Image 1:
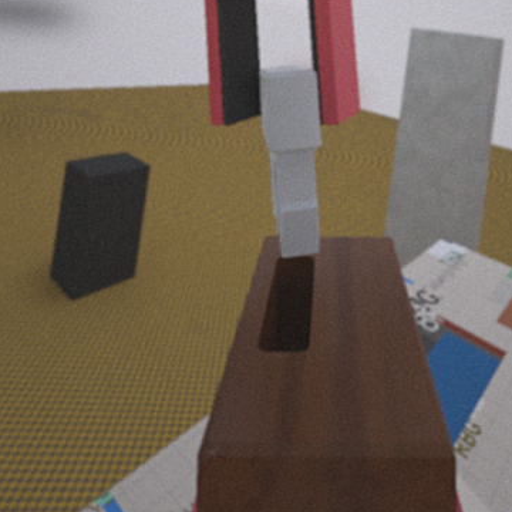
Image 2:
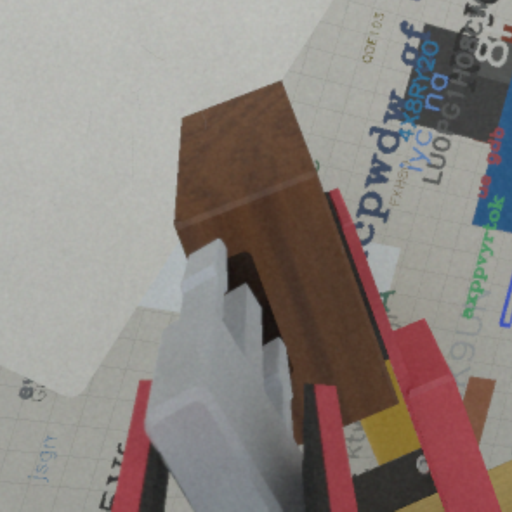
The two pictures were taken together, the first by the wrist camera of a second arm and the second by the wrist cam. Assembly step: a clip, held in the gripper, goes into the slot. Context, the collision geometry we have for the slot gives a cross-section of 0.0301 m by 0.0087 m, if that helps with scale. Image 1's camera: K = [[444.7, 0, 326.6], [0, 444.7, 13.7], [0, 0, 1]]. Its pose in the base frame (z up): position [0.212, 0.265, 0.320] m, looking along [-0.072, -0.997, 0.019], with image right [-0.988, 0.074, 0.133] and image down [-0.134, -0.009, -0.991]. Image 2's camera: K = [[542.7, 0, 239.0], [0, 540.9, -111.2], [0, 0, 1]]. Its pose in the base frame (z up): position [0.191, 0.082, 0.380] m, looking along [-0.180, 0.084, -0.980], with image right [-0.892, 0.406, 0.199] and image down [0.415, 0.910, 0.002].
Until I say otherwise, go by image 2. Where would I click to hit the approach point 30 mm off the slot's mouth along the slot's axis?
[272, 476]

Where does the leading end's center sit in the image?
[237, 302]

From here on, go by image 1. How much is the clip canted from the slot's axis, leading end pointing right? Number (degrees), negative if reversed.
4.0

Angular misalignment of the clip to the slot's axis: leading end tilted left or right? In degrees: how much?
Right, 4.0°

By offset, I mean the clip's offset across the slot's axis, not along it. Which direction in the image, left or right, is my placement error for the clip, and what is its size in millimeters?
Right, 0.7 mm

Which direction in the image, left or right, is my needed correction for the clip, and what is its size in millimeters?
Left, 0.7 mm

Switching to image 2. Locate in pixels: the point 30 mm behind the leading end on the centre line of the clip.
[233, 466]

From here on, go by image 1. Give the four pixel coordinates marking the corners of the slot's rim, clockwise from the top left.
[277, 256], [315, 256], [309, 352], [255, 351]

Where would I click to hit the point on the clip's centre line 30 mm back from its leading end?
[285, 92]

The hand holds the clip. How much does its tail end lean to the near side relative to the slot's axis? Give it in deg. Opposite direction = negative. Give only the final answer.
-3.1

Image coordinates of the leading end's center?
[294, 229]

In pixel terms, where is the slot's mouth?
[290, 295]

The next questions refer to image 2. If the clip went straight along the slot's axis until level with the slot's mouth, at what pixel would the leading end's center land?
[234, 273]

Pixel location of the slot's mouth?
[253, 319]

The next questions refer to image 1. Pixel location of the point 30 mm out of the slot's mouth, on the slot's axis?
[291, 141]

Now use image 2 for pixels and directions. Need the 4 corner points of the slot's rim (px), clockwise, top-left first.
[210, 264], [249, 249], [295, 374], [257, 389]

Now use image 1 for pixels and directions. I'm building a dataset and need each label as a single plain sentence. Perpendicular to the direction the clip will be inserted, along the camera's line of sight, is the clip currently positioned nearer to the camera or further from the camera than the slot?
It is positioned further from the camera.

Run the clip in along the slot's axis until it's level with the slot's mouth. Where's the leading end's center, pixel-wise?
[293, 265]

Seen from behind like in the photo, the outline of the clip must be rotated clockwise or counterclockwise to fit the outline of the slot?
clockwise

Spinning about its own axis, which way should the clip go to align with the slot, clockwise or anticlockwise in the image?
It should go clockwise.

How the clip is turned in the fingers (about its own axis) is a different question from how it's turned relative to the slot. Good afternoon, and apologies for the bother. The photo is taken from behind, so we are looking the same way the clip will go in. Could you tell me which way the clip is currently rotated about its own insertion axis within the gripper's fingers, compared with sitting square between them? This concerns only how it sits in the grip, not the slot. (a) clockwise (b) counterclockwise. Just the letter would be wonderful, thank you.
b

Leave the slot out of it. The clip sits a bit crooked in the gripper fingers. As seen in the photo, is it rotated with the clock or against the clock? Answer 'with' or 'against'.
against

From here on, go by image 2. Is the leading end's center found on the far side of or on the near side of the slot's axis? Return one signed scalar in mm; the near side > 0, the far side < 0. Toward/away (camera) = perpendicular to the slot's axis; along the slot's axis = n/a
10.8

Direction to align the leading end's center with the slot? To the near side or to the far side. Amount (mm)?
Far side, 10.8 mm
